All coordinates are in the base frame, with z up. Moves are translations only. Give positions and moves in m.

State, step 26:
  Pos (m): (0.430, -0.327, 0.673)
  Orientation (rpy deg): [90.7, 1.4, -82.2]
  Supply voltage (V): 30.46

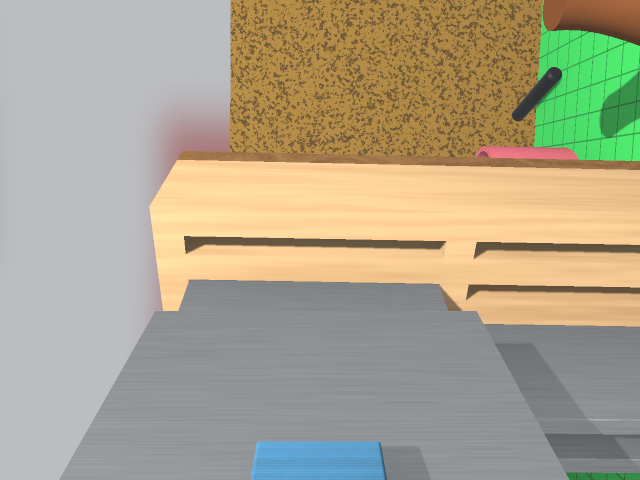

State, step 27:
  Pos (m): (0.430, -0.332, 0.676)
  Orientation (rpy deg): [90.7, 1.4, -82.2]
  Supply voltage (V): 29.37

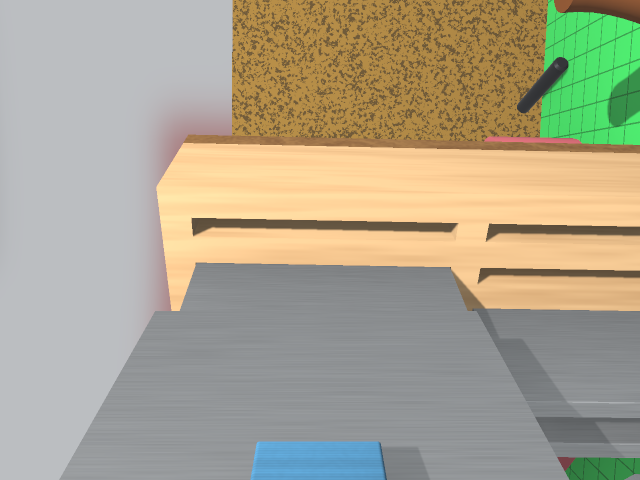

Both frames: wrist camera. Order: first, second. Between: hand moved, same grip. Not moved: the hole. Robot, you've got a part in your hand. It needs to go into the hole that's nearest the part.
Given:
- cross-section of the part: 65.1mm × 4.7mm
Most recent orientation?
[90.7, 1.4, -82.2]
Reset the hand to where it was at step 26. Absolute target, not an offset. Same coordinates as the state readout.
(0.430, -0.327, 0.673)
